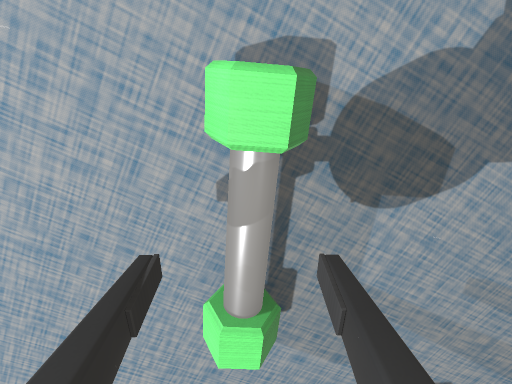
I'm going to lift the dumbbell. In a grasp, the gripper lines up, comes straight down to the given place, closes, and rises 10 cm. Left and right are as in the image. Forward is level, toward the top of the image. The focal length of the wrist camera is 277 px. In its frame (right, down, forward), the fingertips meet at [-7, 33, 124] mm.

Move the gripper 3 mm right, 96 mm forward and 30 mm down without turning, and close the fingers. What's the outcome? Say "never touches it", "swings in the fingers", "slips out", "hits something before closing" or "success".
never touches it
